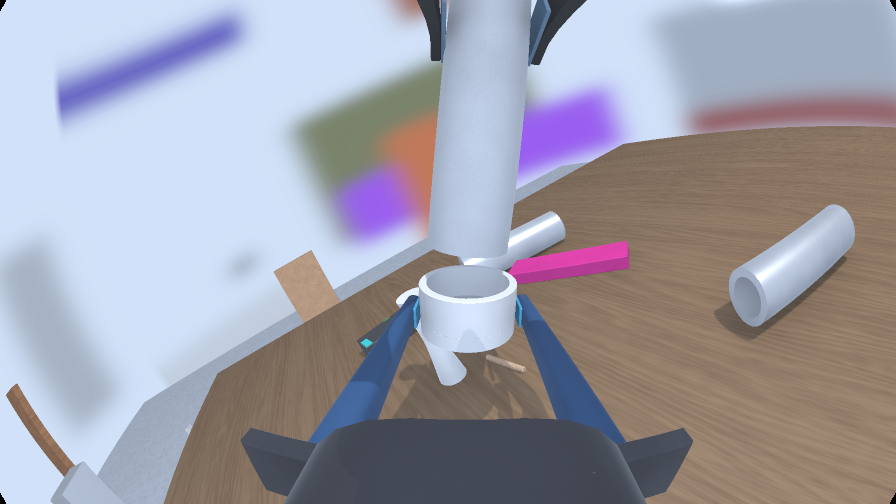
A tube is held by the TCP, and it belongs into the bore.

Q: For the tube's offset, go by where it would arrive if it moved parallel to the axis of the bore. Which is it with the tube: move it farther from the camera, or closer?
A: Move it closer to the camera, 2 mm.

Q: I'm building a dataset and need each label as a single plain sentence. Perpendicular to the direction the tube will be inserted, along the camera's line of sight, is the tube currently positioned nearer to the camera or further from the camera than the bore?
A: It is positioned further from the camera.

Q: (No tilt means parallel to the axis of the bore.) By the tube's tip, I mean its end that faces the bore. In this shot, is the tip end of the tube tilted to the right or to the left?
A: It's tilted to the left.
